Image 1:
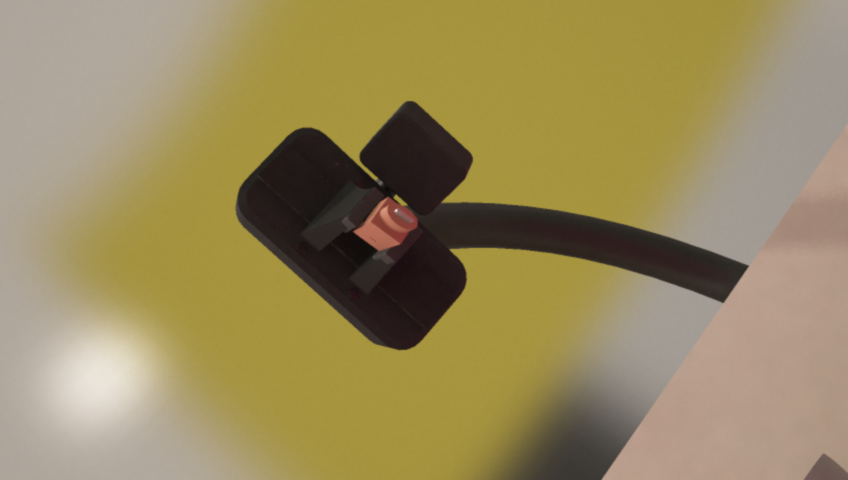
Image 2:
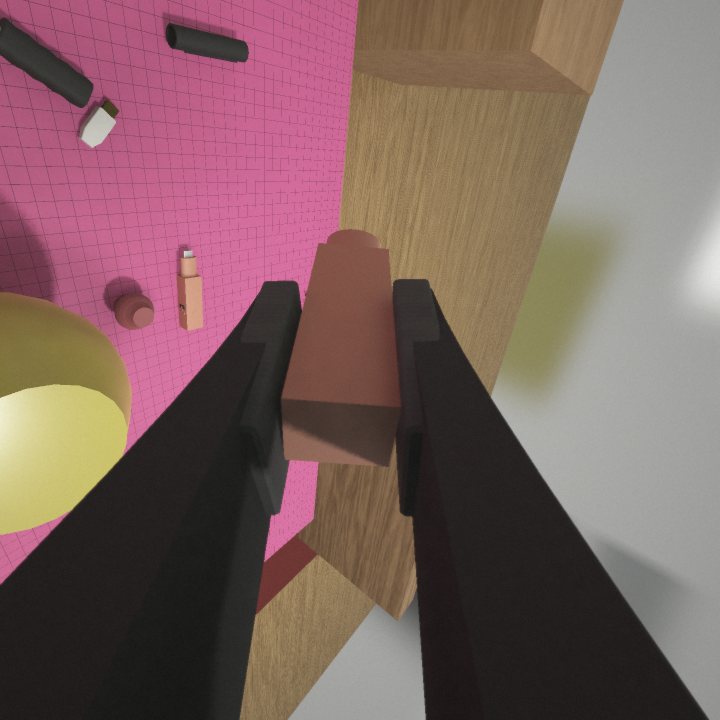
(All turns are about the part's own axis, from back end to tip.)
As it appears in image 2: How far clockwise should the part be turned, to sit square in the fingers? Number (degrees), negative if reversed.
-6

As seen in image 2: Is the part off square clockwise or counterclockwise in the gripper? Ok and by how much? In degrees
Clockwise, 6 deg
